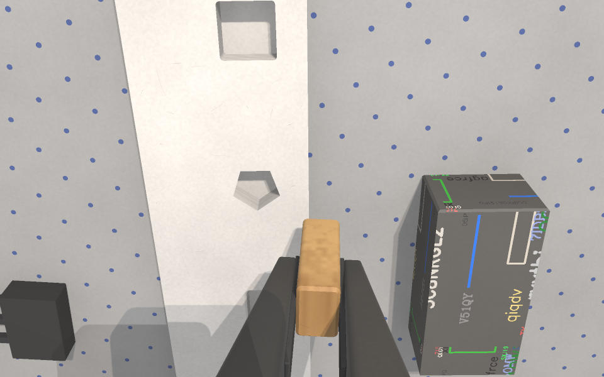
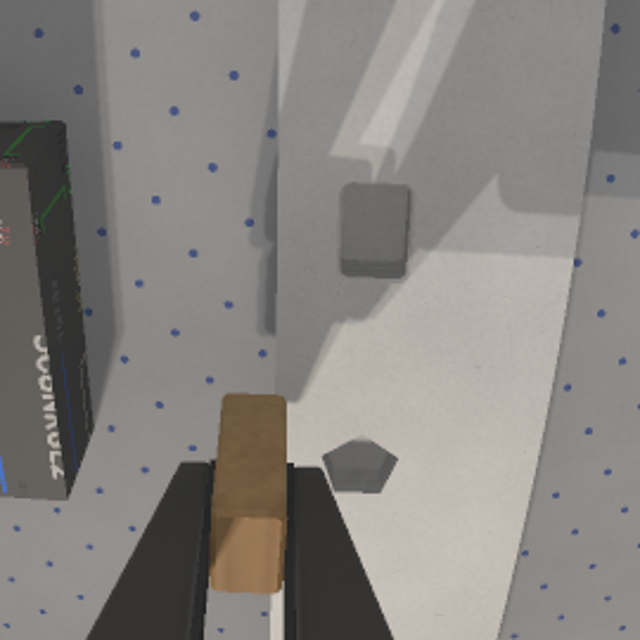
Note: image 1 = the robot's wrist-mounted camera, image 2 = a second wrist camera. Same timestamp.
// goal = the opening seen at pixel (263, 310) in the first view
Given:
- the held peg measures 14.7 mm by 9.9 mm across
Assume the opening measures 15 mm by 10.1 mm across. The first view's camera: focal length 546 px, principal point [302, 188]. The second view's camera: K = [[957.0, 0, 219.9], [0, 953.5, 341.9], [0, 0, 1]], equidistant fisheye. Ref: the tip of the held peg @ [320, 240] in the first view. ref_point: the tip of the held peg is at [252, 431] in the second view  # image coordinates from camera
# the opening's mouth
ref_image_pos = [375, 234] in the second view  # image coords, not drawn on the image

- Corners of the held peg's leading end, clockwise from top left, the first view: [305, 219], [336, 220], [334, 261], [304, 259]
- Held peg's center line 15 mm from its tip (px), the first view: [319, 274]
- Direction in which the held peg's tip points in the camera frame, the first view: [0.05, -0.48, 0.88]
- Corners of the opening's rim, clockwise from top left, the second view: [343, 185], [412, 188], [406, 280], [339, 278]
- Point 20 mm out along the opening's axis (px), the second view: [382, 294]
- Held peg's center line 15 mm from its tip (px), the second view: [250, 488]
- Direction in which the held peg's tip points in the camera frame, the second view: [0.05, -0.48, 0.88]
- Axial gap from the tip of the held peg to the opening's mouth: 7.8 mm
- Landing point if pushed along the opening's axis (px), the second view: [256, 404]
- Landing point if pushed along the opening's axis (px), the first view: [319, 225]

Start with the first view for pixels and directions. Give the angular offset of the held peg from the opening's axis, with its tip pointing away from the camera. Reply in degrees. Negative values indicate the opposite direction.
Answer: -1

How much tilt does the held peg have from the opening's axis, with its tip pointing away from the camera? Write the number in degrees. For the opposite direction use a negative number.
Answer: -1

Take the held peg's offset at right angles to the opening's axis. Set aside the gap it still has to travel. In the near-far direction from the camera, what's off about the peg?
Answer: It's too near the camera.

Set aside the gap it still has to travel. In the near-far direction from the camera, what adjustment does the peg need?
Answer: Move it farther from the camera.

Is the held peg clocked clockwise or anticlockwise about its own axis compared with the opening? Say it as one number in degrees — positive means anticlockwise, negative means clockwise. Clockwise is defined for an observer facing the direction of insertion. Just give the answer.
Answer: -2

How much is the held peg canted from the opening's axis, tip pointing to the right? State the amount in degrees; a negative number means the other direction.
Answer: 3

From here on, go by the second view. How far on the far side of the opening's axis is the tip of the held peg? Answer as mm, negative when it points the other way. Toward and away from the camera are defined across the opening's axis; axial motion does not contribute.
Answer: 30.8

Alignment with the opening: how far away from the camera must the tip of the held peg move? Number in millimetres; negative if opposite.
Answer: -30.8

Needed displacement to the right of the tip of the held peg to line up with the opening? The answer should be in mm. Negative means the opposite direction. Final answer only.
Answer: 17.7

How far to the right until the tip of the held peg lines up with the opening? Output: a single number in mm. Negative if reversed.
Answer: 17.7
